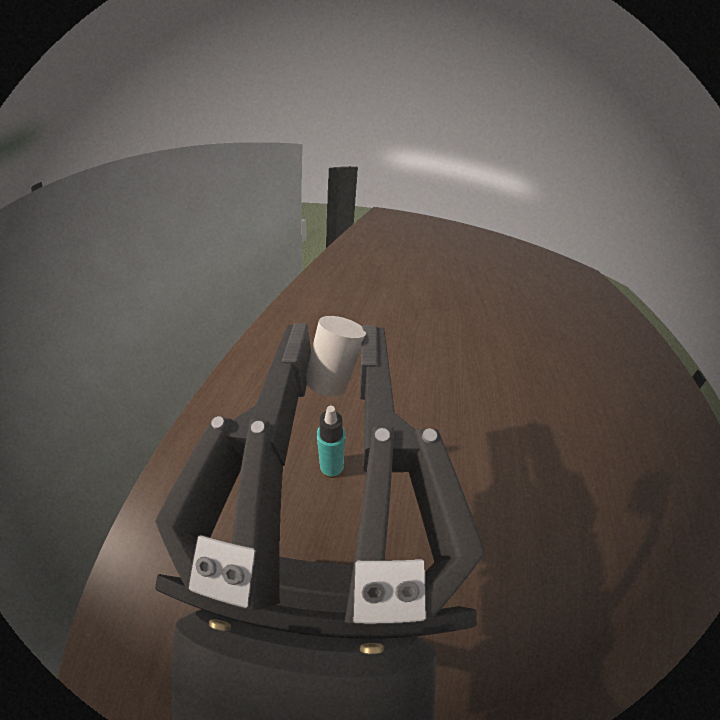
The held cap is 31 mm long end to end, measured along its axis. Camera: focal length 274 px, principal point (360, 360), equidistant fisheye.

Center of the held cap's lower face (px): (326, 382)
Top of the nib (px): (330, 408)
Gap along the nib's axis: 33.0 mm
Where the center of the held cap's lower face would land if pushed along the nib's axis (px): (327, 421)

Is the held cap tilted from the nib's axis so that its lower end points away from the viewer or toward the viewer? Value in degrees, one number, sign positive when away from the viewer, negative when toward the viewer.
-12

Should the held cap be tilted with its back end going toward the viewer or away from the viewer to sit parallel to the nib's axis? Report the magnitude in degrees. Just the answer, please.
12 degrees toward

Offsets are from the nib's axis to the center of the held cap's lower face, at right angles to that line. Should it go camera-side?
No.

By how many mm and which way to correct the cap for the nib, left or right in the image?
2.2 mm right

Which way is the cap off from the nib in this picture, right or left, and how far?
Left, 2.2 mm

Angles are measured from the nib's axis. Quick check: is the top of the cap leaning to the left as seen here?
No.

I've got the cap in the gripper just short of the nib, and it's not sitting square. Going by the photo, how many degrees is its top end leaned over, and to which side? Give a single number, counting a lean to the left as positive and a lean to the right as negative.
-14°
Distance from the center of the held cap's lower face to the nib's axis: 9.8 mm
